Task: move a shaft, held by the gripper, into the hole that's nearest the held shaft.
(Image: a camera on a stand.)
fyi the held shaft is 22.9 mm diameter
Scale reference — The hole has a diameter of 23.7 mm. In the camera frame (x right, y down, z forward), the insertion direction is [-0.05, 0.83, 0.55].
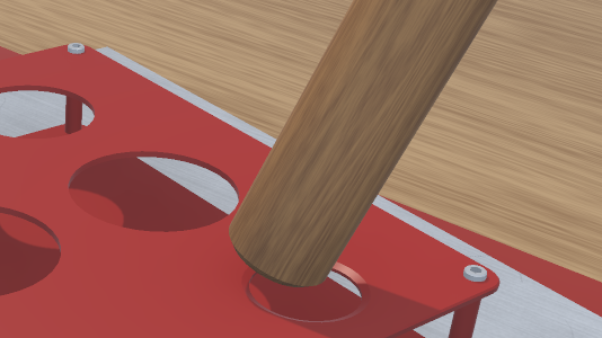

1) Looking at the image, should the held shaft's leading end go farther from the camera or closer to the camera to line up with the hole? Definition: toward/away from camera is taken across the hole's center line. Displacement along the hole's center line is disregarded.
closer
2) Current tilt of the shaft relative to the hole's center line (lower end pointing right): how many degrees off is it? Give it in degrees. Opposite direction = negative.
-20
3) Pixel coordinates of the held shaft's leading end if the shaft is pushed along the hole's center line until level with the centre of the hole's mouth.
(271, 277)
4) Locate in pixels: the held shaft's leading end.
(274, 258)
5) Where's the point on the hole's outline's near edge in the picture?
(302, 316)
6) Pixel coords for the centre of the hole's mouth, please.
(305, 286)
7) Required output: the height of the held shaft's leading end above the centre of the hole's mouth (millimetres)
5
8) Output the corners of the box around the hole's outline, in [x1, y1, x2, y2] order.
[249, 258, 362, 317]
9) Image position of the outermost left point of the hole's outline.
(249, 279)
